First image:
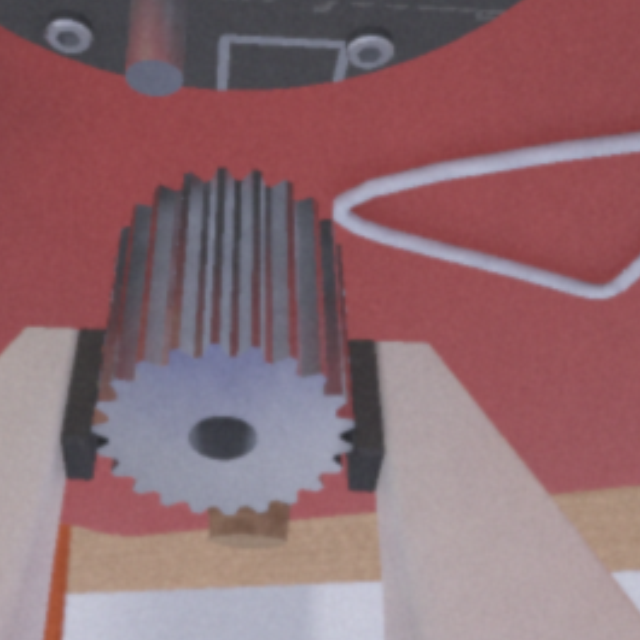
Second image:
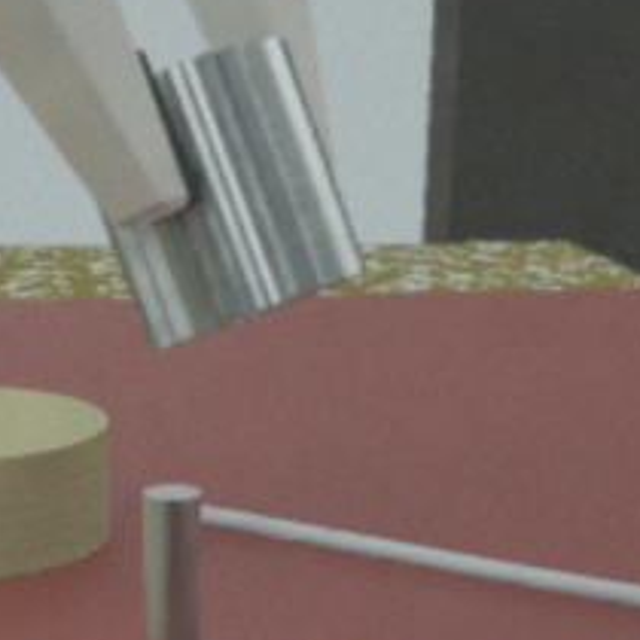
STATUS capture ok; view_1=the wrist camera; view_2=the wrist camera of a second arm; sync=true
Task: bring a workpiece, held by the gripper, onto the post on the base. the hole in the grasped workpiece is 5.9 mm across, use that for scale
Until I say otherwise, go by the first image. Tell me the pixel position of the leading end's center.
(228, 264)
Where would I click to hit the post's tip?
(154, 78)
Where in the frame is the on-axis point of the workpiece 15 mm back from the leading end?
(225, 373)
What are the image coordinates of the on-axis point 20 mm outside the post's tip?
(142, 267)
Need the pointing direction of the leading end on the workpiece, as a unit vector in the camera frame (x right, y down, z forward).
[0.03, -0.80, 0.59]
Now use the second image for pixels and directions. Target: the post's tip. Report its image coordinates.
(172, 492)
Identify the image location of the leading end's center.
(259, 312)
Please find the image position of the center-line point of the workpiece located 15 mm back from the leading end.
(204, 163)
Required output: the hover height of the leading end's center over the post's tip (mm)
16.7
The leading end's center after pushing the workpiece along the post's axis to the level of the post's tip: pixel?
(257, 480)
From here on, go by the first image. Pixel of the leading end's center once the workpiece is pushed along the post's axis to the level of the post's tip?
(235, 114)
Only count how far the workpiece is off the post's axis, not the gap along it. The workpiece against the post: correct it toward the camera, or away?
toward the camera
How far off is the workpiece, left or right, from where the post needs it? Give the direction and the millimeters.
8.2 mm right
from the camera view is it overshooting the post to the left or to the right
to the right
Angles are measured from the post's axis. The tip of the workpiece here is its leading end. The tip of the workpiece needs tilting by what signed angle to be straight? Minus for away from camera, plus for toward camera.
+24.2°
